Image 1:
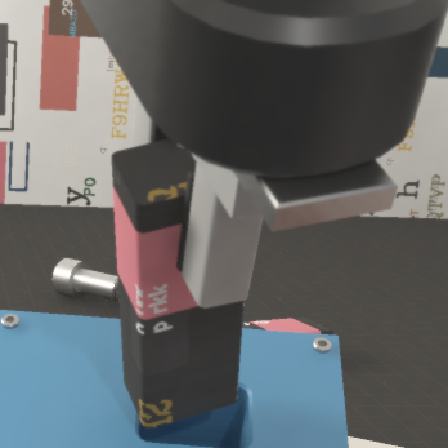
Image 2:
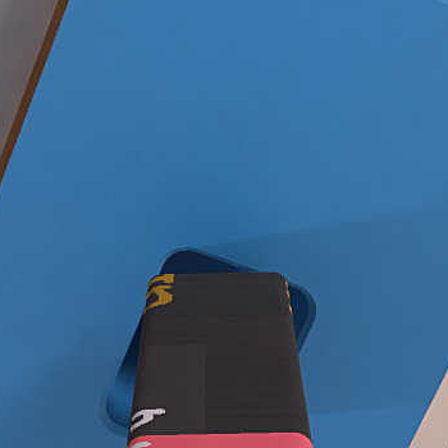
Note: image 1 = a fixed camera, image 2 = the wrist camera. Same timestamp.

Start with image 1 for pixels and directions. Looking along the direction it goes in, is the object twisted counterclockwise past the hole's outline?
Yes.
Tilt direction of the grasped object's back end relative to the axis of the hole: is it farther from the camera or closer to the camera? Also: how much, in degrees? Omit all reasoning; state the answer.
closer, 2.1°
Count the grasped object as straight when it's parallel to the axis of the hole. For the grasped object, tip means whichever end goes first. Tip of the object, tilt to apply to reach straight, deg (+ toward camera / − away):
2.1°
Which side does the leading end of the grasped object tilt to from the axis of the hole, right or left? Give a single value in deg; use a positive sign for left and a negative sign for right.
-3.5
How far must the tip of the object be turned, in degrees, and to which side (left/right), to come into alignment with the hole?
3.5 degrees, left
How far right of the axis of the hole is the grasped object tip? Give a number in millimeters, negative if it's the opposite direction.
-5.0
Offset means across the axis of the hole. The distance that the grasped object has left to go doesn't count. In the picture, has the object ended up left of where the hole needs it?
Yes
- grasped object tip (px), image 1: [179, 389]
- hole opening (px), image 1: [194, 411]
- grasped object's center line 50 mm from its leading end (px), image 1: [180, 266]
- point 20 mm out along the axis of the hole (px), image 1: [200, 366]
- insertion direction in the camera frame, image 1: [0.00, 0.70, 0.72]
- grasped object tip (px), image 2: [219, 365]
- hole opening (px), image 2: [206, 361]
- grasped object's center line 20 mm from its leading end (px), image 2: [220, 435]
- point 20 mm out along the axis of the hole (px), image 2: [206, 436]
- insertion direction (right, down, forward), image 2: [-0.01, -0.28, 0.96]
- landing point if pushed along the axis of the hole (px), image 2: [218, 334]
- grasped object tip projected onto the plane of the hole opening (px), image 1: [177, 410]
